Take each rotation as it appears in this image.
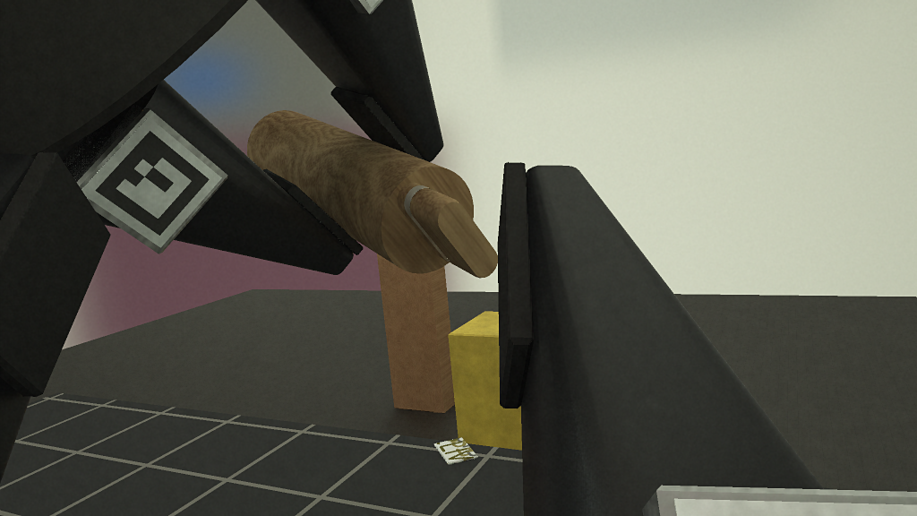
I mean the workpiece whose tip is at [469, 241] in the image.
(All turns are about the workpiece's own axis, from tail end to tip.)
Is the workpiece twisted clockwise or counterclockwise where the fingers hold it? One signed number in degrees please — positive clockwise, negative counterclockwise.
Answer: 4
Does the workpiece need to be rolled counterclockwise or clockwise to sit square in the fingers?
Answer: counterclockwise
